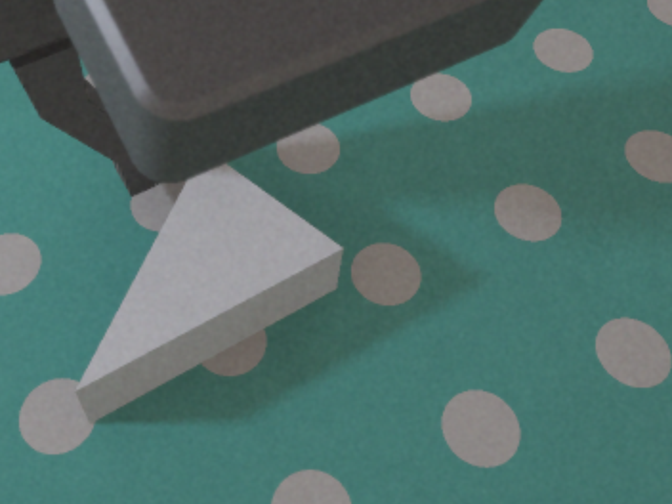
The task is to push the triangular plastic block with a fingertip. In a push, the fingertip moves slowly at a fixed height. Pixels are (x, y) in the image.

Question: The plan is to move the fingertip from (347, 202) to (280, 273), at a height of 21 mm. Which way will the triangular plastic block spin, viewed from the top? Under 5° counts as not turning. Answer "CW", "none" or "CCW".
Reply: CW
